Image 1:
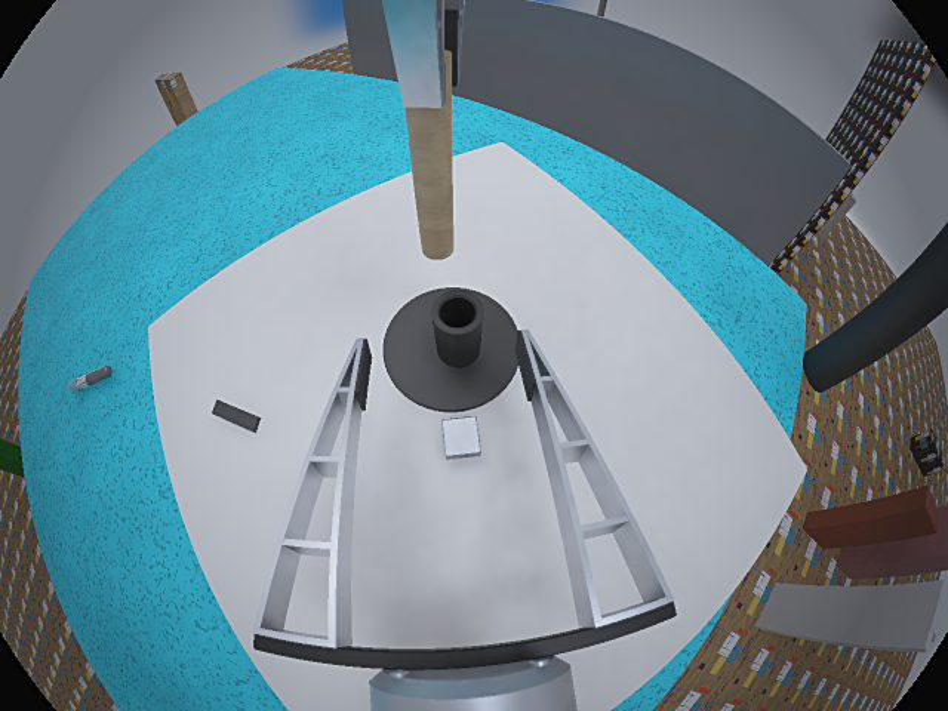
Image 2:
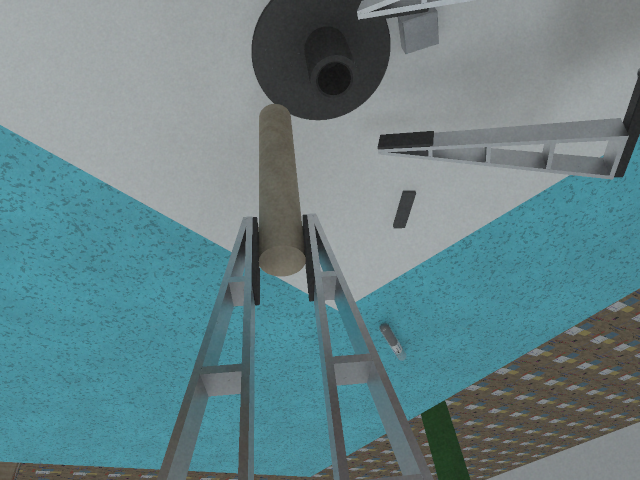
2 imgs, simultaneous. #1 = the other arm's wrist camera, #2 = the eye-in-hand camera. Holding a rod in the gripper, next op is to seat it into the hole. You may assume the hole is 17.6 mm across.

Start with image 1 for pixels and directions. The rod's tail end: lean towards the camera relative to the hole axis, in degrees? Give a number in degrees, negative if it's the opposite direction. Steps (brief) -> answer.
If it were straight, the rod would be seen about 43° from end-on
It's seen about 43° from end-on
Its tail end leans 43 - 43 = 0°
=> 0
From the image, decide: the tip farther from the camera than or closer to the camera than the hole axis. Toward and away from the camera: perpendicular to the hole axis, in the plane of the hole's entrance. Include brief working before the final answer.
Image 1: tip at (437, 248), hole at (457, 311)
Image 2: tip at (275, 118), hole at (334, 80)
Let g be the gap along the axis, d the offset away from image 1's camera, and s the offset to the right in image 1
s ≈ -8.2 mm
In image 1 it looks 33.8 mm out along the axis: 0.54 g + 0.84 d + 0.04 s = 33.8
In image 2 it looks -36.1 mm across the axis (right is positive): -1.0 d + 0.07 s = -36.1
Solving: g = 7.9 mm, d = 35.5 mm
=> farther
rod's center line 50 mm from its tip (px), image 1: (432, 170)
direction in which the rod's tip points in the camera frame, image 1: [-0.03, 0.42, 0.91]
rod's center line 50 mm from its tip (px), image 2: (277, 175)
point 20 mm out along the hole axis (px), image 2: (339, 98)
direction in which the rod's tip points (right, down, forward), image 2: [-0.10, -0.72, 0.69]
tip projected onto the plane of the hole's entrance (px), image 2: (274, 111)
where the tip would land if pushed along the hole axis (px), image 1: (438, 257)
